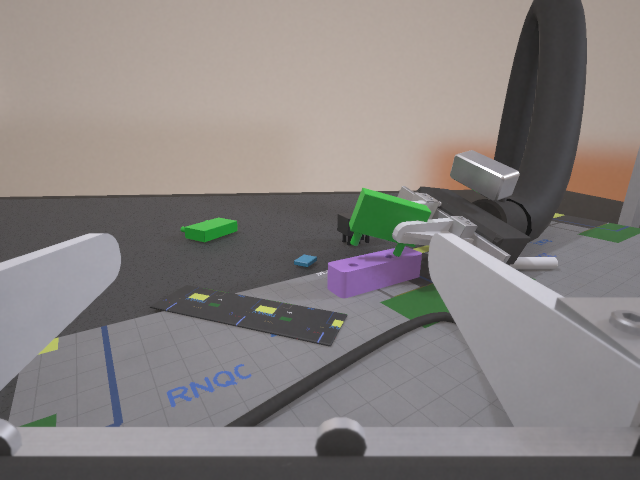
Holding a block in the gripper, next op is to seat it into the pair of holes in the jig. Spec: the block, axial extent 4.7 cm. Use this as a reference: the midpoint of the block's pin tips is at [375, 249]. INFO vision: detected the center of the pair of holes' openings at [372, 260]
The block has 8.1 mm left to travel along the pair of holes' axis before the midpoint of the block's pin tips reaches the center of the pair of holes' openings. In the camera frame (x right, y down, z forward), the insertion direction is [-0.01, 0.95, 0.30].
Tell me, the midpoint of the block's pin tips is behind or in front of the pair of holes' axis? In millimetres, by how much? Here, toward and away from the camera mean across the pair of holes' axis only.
Can't tell exactly from this view: probably between 1 mm behind and 12 mm behind. A closer look or another angle would help.
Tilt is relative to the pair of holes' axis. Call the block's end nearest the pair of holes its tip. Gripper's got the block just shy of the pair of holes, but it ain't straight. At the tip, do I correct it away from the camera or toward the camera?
Toward
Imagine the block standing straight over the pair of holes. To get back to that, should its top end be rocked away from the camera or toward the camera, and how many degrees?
Away from the camera, 8 degrees.
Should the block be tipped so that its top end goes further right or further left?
left
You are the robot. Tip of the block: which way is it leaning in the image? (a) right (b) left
b
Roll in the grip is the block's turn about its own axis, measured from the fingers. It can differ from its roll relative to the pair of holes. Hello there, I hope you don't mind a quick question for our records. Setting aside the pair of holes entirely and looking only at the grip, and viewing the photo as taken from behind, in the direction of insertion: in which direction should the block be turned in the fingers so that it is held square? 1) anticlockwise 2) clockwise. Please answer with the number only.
1
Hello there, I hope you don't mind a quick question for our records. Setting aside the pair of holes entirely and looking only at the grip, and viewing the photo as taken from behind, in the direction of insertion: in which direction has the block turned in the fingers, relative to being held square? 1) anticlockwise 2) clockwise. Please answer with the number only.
2
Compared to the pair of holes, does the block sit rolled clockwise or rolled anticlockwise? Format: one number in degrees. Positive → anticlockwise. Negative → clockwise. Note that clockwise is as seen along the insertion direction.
-28
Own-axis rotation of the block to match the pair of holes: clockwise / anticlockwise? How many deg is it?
28° anticlockwise
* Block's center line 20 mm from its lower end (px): [384, 229]
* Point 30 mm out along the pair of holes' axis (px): [374, 225]
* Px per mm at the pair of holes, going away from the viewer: 0.4
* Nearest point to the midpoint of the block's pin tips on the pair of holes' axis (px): [372, 251]
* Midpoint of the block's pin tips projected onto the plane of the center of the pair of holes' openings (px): [374, 258]
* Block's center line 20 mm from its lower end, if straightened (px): [376, 226]
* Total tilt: 19°
